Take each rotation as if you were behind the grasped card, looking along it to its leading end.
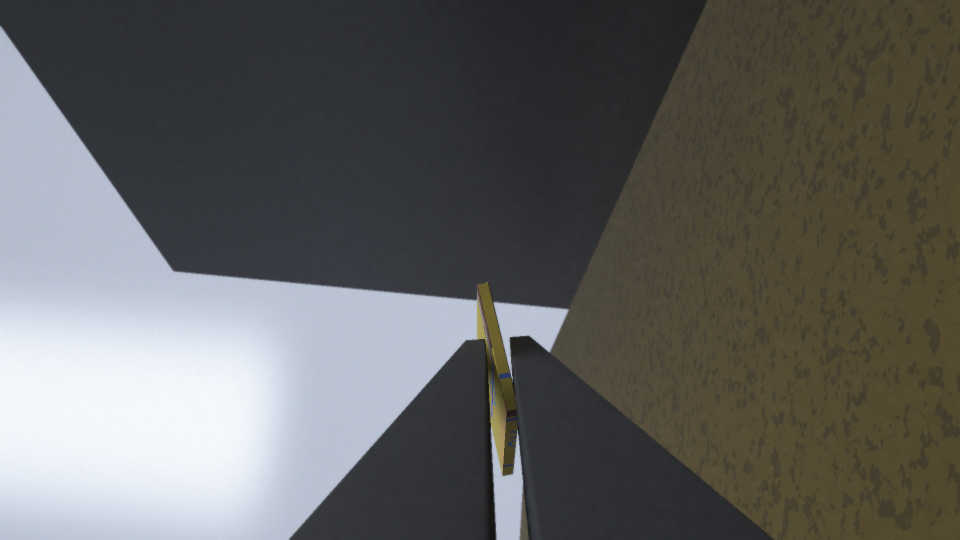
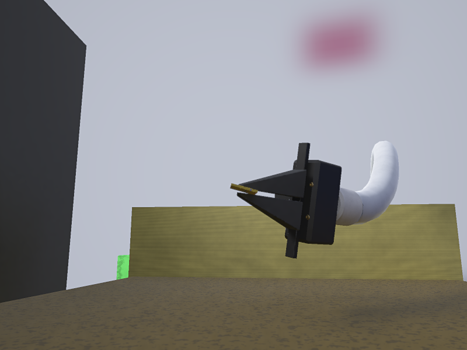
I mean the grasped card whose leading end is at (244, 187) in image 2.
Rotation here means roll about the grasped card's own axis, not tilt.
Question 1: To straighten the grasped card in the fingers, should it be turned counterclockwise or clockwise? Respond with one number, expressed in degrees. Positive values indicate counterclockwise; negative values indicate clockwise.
-8.2
